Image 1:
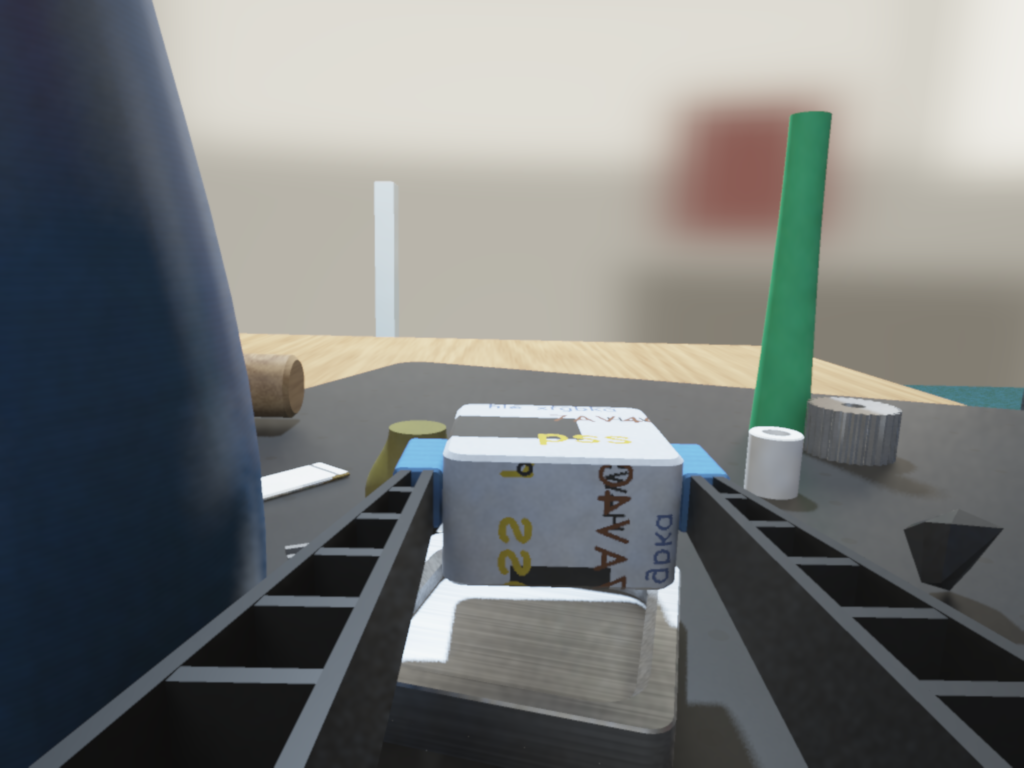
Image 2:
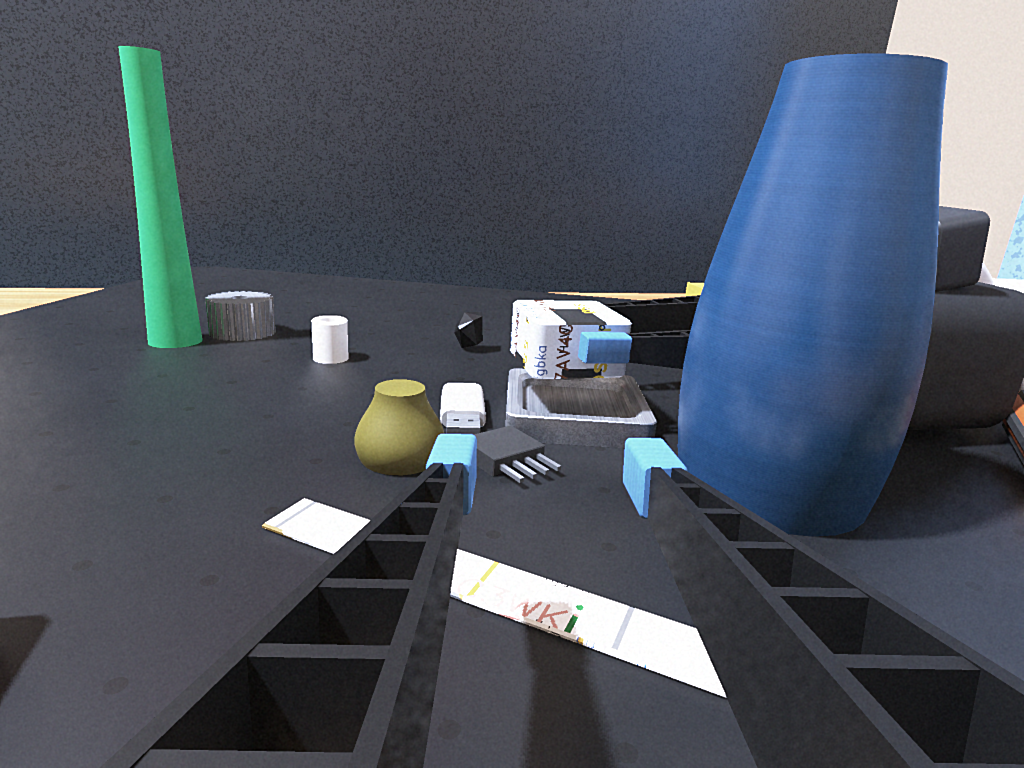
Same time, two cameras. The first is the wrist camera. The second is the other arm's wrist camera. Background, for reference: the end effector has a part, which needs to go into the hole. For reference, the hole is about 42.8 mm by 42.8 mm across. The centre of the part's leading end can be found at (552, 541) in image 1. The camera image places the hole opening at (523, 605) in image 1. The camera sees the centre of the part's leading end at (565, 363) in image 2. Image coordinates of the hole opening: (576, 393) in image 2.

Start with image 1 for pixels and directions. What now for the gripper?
Roll the part 15 degrees clockwise, as seen from its back end. Shift the part 5 mm to the left and 4 mm toward the viewer. Then push it straight in.
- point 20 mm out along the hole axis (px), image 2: (581, 344)
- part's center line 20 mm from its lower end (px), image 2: (569, 314)
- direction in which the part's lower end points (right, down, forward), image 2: [-0.06, 0.94, 0.33]
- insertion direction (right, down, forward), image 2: [-0.06, 0.94, 0.33]
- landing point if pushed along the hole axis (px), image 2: (562, 388)
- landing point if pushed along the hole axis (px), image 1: (550, 595)

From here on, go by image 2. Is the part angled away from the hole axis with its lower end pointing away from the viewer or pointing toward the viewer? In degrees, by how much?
0 degrees
